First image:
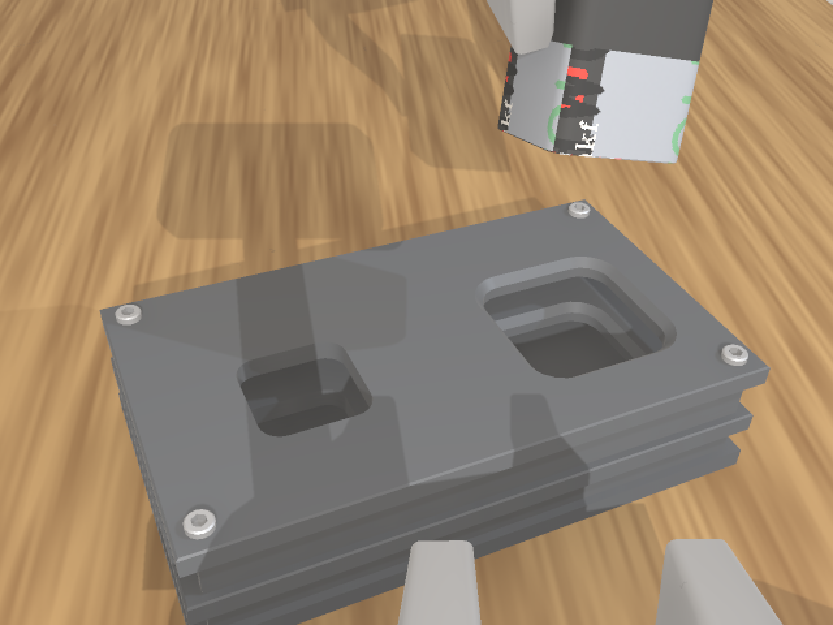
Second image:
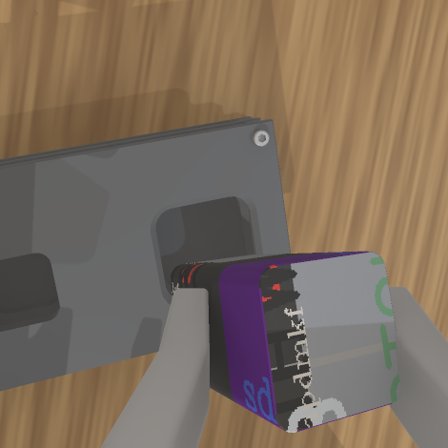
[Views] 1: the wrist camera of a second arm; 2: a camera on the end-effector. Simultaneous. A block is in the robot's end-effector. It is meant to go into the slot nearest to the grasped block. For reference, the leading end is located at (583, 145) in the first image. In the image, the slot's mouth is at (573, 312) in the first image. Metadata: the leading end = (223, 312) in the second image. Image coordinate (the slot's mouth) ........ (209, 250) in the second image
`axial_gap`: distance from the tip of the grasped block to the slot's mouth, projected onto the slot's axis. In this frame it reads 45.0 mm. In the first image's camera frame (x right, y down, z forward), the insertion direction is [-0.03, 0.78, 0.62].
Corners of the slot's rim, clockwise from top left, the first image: (473, 287), (595, 256), (680, 338), (547, 378)
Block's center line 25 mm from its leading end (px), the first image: (609, 11)
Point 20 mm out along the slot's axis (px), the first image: (586, 239)
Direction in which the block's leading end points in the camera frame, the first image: [-0.13, 0.94, 0.32]
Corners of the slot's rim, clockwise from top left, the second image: (153, 213), (249, 194), (262, 285), (169, 307)
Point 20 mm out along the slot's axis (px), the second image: (222, 269)
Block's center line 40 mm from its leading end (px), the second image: (307, 329)
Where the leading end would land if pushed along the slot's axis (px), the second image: (193, 259)
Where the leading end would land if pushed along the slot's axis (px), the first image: (555, 324)

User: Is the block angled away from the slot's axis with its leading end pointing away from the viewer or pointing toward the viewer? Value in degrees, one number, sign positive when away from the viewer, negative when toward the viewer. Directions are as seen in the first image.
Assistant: -20

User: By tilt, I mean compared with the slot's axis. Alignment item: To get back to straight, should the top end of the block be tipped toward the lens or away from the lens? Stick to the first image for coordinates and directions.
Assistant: The top end should be tipped 20° toward the lens.

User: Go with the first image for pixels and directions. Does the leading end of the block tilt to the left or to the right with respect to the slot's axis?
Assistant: Left

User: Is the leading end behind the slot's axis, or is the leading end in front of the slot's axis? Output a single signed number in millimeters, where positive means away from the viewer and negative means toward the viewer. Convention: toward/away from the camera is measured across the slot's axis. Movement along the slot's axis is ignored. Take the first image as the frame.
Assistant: -5.4

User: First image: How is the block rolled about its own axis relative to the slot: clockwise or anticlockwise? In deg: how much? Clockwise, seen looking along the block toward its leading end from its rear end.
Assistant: Clockwise, 7°
